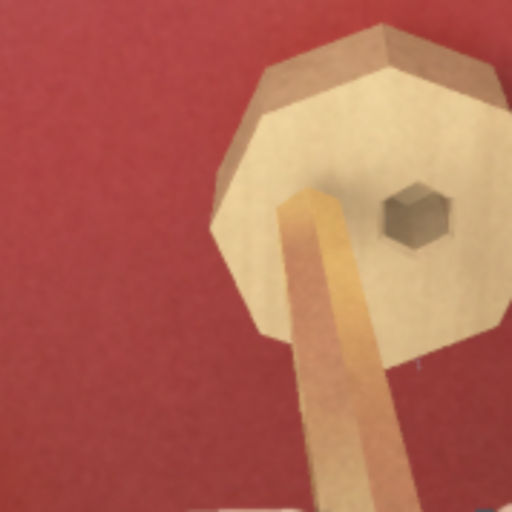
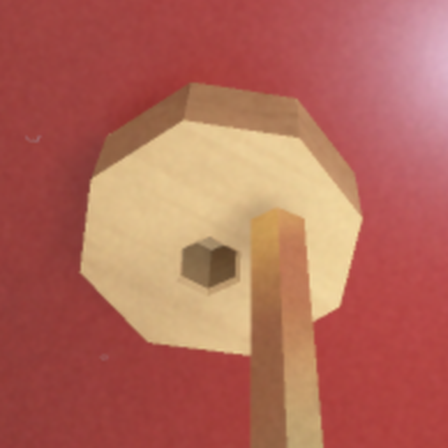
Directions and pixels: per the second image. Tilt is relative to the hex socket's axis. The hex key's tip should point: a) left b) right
b
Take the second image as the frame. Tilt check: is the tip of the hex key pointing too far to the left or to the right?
left
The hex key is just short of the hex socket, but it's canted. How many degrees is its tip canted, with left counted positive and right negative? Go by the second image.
+2°
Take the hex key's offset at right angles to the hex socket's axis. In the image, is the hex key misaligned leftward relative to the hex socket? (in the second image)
No
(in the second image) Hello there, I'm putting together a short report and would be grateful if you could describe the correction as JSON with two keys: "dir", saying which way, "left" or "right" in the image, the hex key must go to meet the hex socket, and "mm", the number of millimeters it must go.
{"dir": "left", "mm": 10.0}
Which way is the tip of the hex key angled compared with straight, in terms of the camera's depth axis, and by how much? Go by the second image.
Toward the camera, 7°
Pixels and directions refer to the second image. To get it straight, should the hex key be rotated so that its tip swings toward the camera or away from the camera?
Away from the camera
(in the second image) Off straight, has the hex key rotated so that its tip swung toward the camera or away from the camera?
Toward the camera
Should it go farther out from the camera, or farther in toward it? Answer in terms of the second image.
Farther out from the camera, 10.4 mm.
